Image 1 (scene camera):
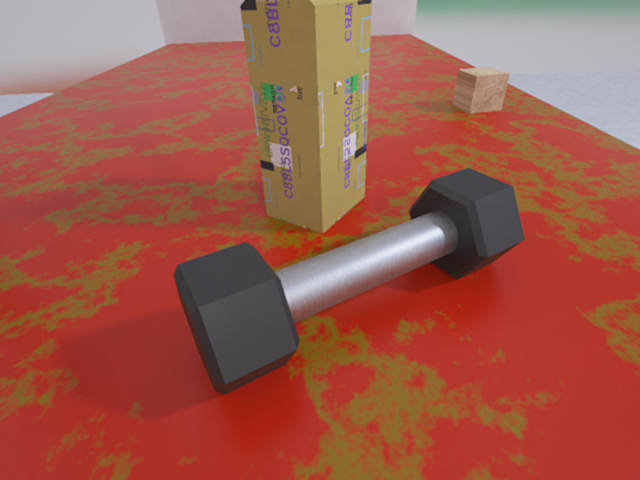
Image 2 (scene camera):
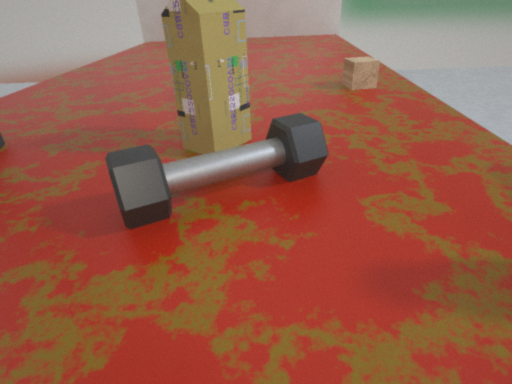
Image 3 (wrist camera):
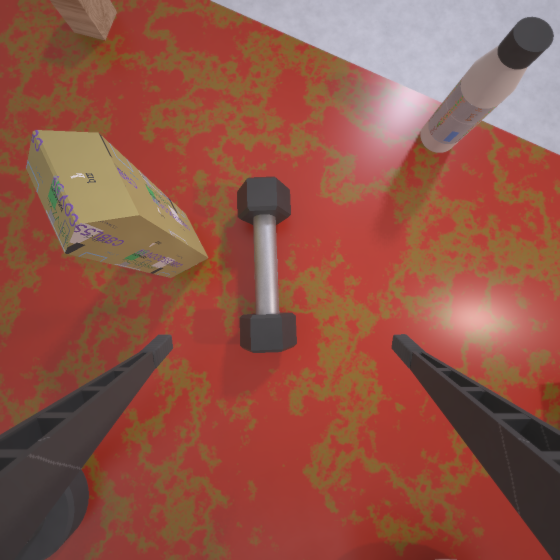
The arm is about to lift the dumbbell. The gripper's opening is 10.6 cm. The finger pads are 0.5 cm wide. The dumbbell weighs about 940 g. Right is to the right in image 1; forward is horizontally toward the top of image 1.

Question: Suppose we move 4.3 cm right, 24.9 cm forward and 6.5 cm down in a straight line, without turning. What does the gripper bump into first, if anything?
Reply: The carton
